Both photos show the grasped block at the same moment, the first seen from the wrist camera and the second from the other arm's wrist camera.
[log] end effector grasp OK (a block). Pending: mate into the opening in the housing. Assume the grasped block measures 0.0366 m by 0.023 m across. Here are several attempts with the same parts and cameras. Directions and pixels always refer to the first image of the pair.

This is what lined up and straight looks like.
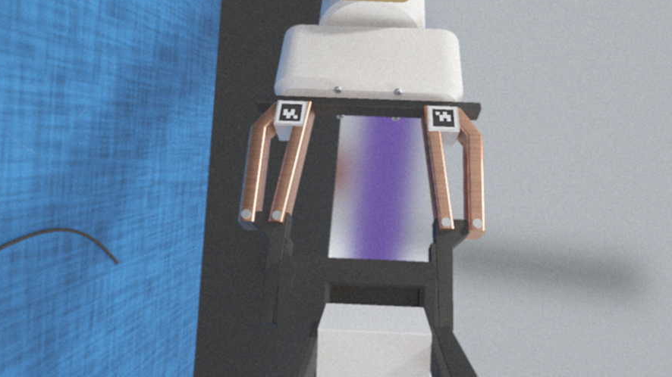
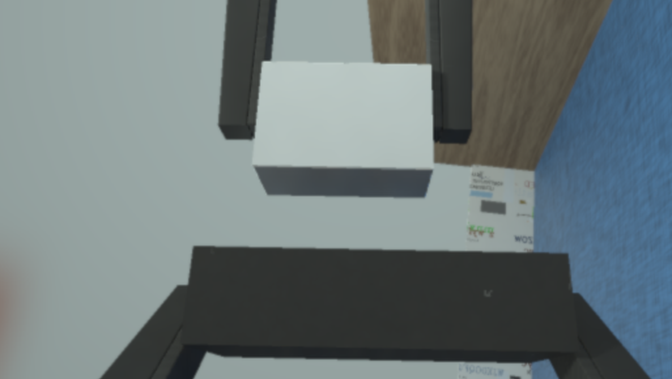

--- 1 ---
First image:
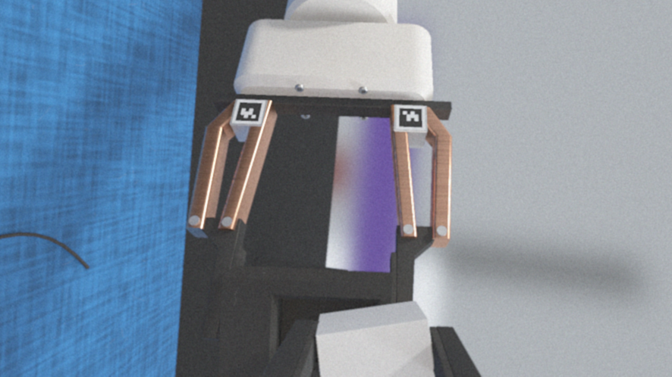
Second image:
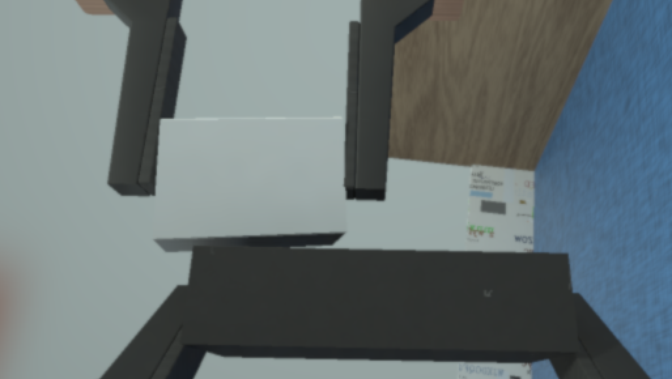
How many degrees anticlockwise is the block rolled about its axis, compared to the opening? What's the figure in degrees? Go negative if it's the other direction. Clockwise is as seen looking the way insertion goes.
+9
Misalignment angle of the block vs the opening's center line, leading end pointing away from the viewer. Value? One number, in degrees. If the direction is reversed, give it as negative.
+6
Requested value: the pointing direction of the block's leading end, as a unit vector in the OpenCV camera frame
[-0.06, 0.09, 0.99]

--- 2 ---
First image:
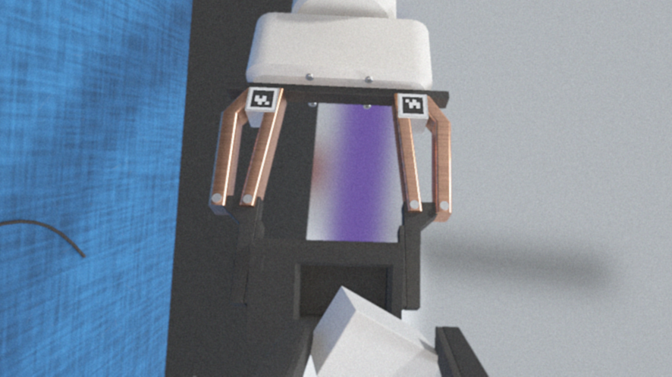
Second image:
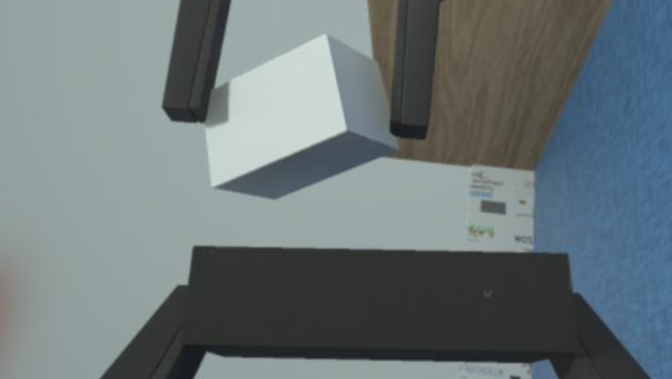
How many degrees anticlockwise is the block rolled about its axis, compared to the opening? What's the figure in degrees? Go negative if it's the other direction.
-31
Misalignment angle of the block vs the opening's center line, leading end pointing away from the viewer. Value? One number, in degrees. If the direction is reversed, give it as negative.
-1
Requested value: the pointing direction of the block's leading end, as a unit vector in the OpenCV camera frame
[-0.27, -0.02, 0.96]
